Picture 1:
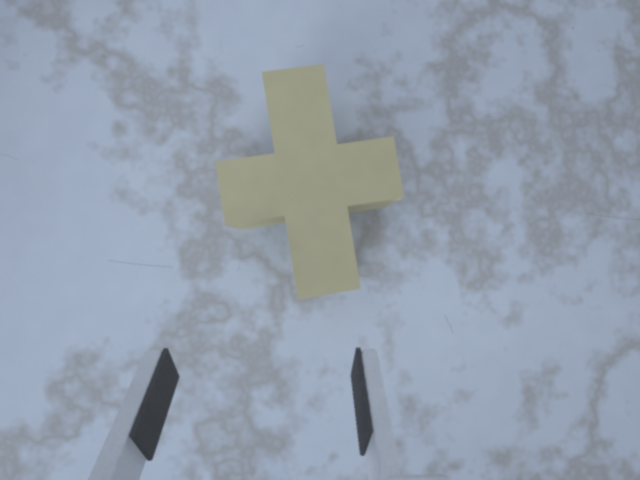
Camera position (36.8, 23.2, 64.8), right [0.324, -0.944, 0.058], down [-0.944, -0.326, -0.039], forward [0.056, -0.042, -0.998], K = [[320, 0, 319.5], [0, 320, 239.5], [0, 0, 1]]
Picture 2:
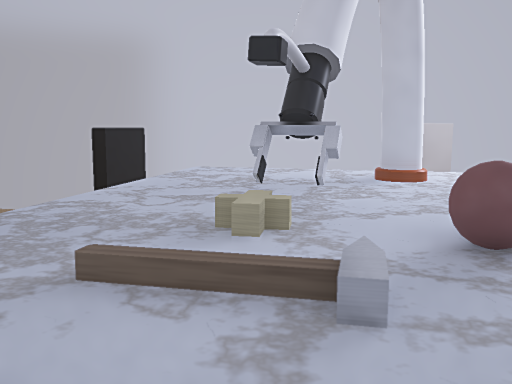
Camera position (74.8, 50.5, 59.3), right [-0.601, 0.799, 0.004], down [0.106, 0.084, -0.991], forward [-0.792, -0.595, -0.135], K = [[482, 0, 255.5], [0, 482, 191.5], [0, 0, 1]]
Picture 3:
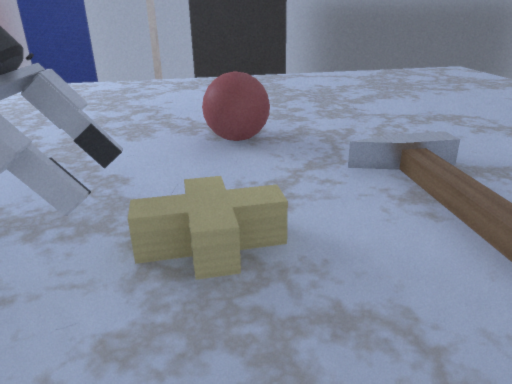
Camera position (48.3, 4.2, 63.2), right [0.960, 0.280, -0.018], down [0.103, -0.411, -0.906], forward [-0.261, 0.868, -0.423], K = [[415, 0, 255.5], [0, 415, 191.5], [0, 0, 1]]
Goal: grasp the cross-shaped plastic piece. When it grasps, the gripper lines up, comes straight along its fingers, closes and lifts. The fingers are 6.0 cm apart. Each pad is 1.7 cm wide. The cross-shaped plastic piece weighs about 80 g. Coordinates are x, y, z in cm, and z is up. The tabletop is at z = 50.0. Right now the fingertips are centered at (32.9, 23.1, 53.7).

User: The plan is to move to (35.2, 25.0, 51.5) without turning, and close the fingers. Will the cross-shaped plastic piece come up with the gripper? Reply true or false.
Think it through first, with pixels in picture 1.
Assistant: Open fingertips: (172, 275) and (320, 277)
Their height above the table: 1.5 cm
Way in: a finger hits the cross-shaped plastic piece at (323, 294).
Answer: false
